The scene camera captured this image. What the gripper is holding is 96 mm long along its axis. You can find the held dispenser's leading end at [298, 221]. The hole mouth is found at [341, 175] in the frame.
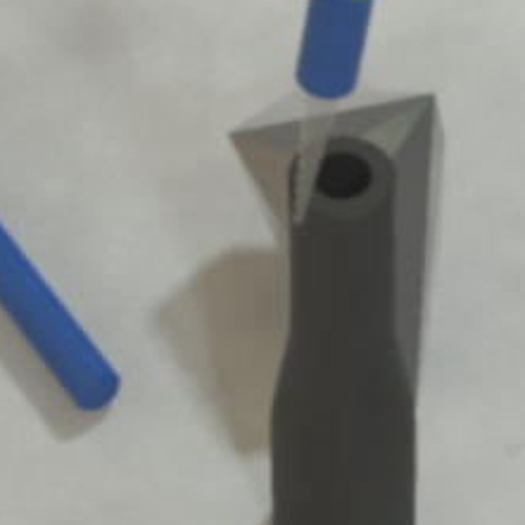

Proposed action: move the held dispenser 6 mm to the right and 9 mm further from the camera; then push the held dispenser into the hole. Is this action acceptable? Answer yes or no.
No. Swing the held dispenser's top 8° to the left, pivoting on its leading end. Then make that move, and slide it straight in.
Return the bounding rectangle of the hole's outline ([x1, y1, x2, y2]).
[311, 152, 372, 199]
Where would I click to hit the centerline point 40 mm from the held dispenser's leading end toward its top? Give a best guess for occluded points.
[335, 29]
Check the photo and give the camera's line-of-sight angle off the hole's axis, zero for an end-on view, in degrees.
39°
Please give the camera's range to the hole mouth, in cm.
52.3 cm
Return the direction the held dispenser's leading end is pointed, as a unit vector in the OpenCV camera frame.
[-0.14, 0.63, 0.77]
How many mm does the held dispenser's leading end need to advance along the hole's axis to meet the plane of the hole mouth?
2 mm
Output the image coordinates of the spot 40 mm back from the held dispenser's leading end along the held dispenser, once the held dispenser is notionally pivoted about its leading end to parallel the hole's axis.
[294, 30]
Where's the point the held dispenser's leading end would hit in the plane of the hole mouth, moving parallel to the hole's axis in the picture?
[298, 228]
